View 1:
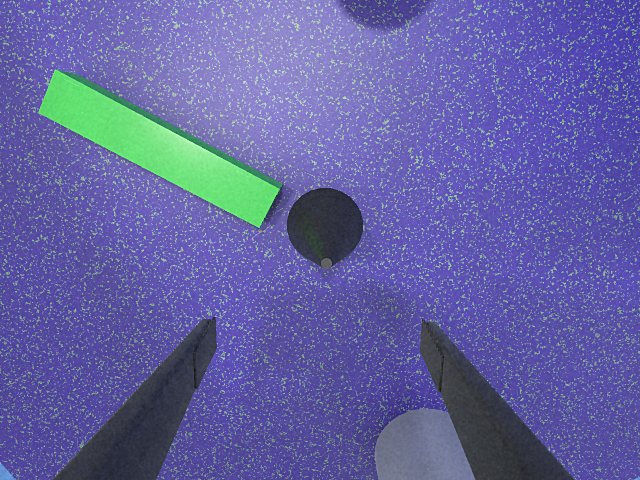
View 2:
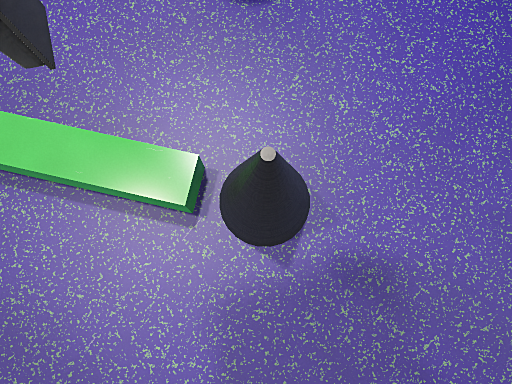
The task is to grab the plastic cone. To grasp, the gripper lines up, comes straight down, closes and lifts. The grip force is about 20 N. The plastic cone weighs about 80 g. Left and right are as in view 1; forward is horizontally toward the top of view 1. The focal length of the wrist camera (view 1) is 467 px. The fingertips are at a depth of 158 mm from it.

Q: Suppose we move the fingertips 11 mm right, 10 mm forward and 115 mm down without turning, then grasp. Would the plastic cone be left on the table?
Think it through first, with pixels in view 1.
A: Open fingertips: [278, 230] and [399, 232]
Their height above the table: 73 mm
Way in: clear.
The fingers overlap it by 11 mm from their tips.
They only catch its edge, so the first finger pushes it aside.
Answer: Yes

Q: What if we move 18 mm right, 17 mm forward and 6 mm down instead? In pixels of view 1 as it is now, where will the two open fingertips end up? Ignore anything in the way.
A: [270, 278] and [473, 281]

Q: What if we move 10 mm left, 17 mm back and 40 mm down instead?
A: [214, 330] and [375, 332]

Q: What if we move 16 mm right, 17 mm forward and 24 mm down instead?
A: [271, 265] and [453, 267]

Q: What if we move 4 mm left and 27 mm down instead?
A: [222, 303] and [397, 305]
